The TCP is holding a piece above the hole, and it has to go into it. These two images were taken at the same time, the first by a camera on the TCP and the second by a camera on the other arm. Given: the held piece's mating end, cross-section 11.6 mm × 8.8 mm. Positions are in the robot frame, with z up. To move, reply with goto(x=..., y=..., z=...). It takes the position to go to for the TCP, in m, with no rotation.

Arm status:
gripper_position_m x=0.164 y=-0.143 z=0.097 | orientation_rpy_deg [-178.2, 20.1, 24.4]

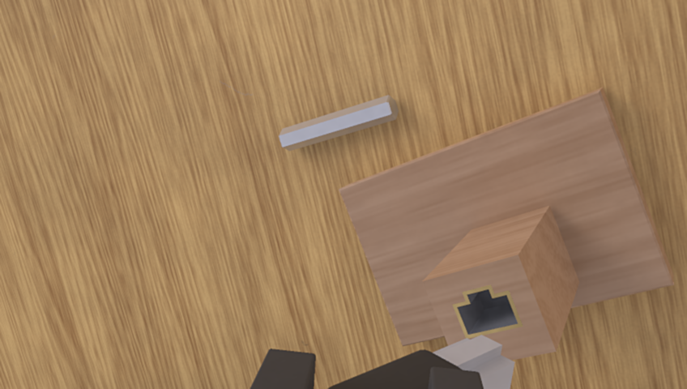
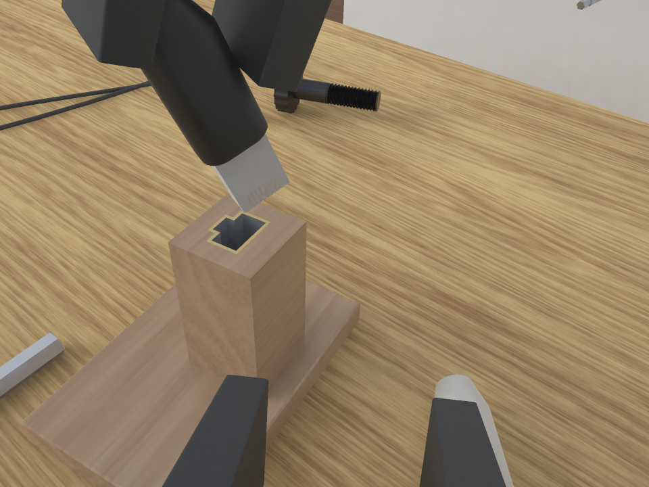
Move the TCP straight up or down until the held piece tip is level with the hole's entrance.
goto(x=0.164, y=-0.143, z=0.084)
